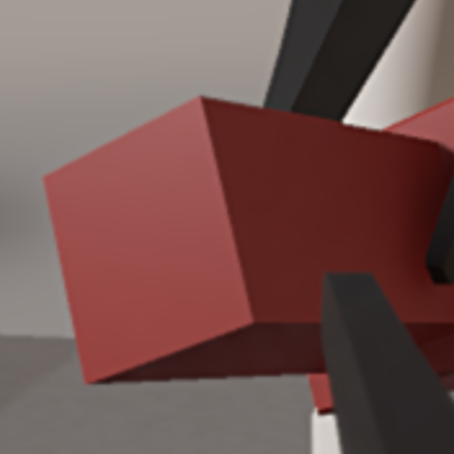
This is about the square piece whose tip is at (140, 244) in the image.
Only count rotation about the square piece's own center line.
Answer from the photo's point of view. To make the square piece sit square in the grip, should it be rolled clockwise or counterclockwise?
clockwise
